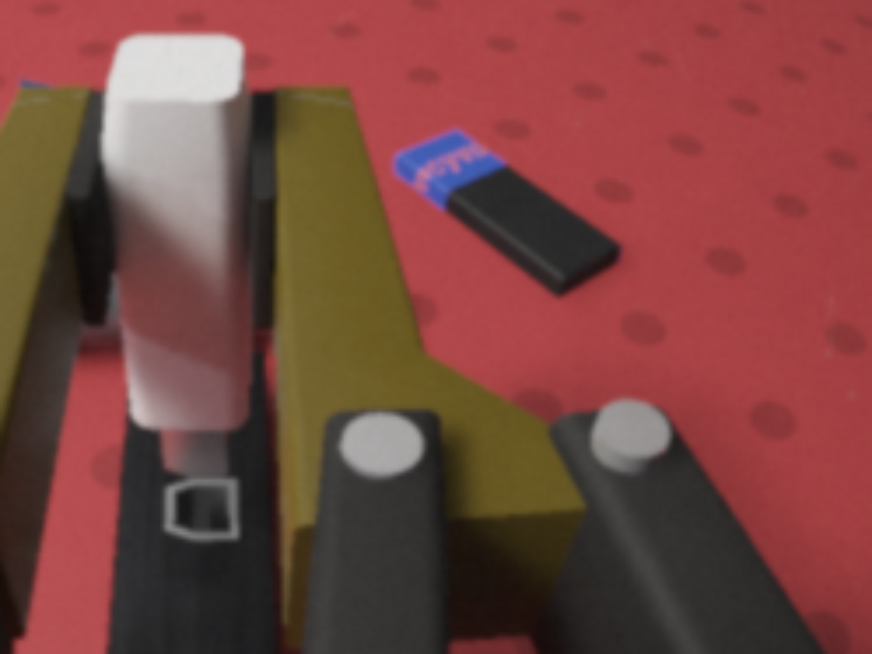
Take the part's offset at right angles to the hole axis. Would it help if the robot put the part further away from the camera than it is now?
Yes

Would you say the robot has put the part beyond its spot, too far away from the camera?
No
